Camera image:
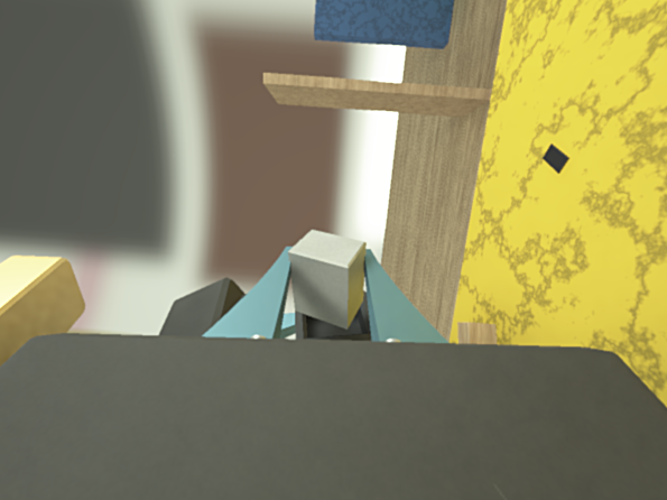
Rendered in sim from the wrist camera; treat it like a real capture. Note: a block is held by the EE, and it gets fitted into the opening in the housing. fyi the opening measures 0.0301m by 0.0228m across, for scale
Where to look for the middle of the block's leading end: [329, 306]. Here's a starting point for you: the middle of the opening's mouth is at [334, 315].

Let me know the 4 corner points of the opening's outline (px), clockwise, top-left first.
[304, 301], [358, 297], [368, 330], [307, 335]
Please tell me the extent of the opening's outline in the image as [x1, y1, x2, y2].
[304, 297, 368, 335]
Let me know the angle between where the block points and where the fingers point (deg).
92
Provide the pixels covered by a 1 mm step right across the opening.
1.9
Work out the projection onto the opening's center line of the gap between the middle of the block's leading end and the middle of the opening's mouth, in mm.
7
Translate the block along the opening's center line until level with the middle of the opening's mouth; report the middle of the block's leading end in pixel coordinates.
[329, 316]
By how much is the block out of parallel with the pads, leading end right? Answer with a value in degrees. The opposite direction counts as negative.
+3
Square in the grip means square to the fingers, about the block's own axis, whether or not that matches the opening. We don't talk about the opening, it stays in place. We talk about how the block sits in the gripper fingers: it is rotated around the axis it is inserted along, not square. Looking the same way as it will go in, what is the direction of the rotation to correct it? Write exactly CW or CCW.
CCW
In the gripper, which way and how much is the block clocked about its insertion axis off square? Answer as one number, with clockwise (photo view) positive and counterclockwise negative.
25°
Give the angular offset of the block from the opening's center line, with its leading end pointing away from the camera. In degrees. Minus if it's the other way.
-1
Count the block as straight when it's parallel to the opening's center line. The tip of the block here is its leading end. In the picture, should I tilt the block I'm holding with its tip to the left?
Yes
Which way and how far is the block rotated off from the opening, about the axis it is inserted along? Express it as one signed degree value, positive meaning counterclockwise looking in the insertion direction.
-33°
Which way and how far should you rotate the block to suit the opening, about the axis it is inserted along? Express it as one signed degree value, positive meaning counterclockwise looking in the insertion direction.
+33°
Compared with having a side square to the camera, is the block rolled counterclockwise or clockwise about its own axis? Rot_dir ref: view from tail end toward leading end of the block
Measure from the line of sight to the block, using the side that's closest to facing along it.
Clockwise
